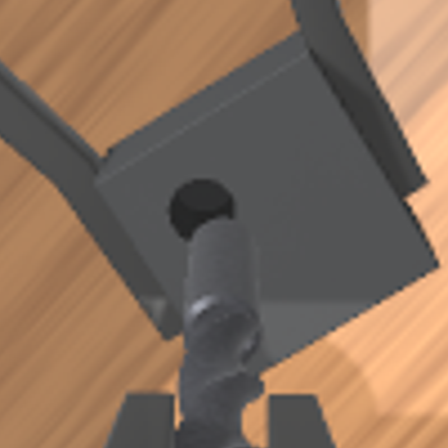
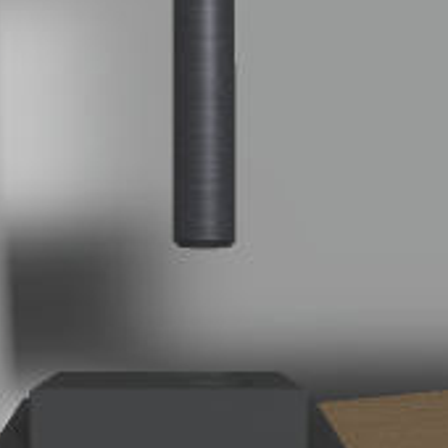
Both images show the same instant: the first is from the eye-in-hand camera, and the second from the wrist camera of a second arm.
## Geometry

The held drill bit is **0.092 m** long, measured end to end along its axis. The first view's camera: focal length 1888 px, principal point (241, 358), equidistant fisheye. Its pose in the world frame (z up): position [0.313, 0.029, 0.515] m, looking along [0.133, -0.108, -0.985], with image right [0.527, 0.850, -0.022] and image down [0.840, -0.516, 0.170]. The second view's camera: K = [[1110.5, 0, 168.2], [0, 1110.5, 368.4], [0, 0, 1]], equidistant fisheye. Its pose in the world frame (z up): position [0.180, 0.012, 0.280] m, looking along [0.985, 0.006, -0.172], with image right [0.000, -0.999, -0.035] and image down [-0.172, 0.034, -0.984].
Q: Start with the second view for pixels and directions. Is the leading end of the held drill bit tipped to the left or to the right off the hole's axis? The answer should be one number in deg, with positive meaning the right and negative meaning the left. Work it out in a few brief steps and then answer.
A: Leading end at (204, 247)
30 mm back along its center line: (203, 34)
If it were straight, that would be at (203, 34)
The difference has a component of 0.0 px to the right
At about 7.16 px/mm, that's 0.0 / 7.16 = 0.0 mm
Its back end leans asin(0.0 / 30) = 0° that way
=> 0

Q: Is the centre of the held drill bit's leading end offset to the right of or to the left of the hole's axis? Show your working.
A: Leading end at (204, 247), hole at (218, 382)
Gap along the axis ≈ 18.5 mm
Pushed straight in, it lands at (204, 381)
Its miss has a component of 14.6 px to the left
Scale that way ≈ 7.3 px/mm
Offset = 14.6 / 7.3 = 2.0 mm
=> left

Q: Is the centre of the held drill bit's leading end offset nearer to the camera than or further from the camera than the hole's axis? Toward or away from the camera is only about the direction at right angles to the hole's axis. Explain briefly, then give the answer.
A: Leading end at (204, 247), hole at (218, 382)
Gap along the axis ≈ 18.5 mm
Pushed straight in, it lands at (204, 381)
Its miss has a component of 1.3 px further from the camera
Scale that way ≈ 0.54 px/mm
Offset = 1.3 / 0.54 = 2.4 mm
=> further

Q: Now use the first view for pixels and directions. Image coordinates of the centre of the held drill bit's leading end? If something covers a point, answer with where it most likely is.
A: (223, 249)

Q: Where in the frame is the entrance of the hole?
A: (202, 211)

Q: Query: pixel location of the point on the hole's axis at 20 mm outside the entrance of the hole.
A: (200, 243)

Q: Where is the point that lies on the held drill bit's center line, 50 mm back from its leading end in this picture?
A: (221, 355)

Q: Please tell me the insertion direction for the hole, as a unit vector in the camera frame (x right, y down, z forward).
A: [-0.01, -0.28, 0.96]

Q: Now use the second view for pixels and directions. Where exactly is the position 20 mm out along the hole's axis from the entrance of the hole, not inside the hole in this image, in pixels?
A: (218, 235)

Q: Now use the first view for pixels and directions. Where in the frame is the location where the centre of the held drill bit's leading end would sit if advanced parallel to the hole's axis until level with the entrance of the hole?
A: (223, 219)
